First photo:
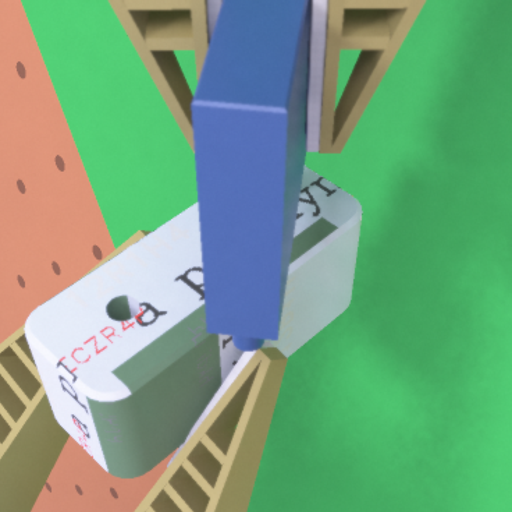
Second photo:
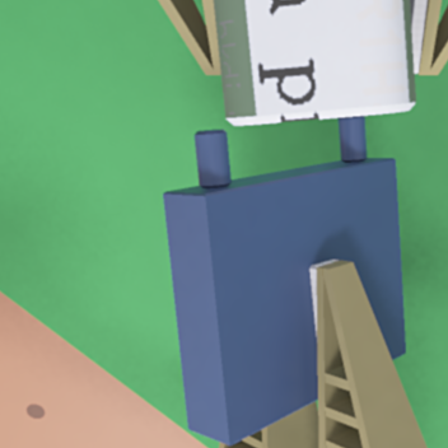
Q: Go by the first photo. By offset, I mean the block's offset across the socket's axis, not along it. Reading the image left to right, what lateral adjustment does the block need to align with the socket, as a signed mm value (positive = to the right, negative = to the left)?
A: -12.0 mm
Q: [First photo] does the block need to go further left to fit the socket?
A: yes
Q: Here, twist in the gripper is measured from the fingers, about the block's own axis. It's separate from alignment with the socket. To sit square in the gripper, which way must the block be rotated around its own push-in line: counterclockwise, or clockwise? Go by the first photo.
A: It must be rotated counterclockwise, by 7 degrees.
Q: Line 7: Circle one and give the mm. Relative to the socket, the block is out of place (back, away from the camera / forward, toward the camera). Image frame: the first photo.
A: Forward, toward the camera, 3.7 mm
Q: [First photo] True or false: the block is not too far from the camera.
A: True
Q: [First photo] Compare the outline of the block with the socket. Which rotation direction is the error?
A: Counterclockwise
